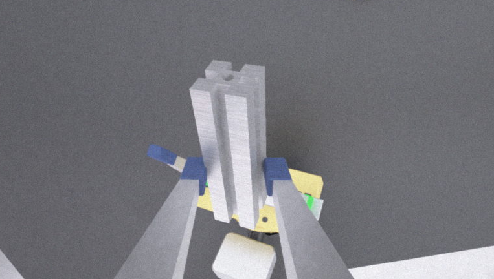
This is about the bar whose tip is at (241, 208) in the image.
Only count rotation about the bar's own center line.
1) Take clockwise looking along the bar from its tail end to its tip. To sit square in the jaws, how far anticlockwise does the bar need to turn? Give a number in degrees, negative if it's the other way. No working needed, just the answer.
+20
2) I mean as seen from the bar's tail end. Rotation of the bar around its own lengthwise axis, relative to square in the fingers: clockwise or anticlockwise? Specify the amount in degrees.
20° clockwise
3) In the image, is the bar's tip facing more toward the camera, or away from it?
Away
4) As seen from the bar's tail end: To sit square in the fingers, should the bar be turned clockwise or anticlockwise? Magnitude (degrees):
20° anticlockwise
